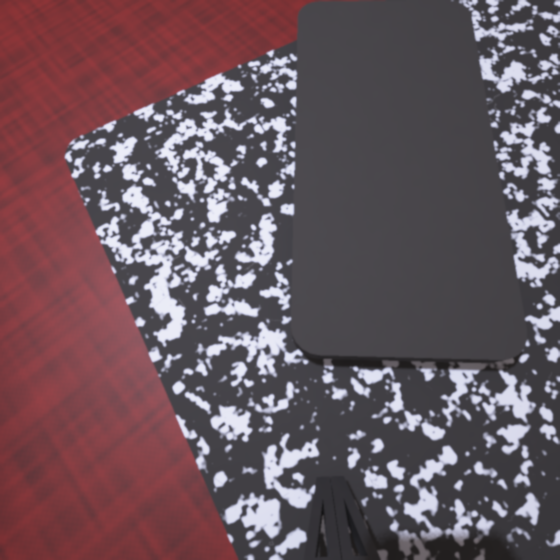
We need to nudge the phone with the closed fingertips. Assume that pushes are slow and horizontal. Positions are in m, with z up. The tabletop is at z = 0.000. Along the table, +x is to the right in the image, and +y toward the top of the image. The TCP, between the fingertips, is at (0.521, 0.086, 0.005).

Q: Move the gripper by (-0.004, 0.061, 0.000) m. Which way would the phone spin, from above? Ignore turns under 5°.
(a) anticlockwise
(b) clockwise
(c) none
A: b

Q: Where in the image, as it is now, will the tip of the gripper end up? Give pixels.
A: (310, 289)

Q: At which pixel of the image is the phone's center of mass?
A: (390, 156)

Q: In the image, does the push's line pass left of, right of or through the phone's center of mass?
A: Left of it
